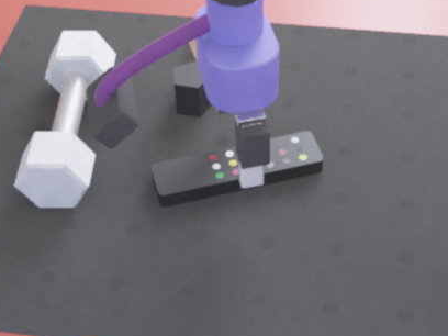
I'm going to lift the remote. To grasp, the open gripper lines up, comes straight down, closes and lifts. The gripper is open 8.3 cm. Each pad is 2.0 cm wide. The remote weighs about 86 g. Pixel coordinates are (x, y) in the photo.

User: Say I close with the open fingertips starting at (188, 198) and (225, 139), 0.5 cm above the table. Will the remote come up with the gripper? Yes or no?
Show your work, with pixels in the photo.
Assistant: Way in: a finger hits the remote at (177, 187).
Answer: No
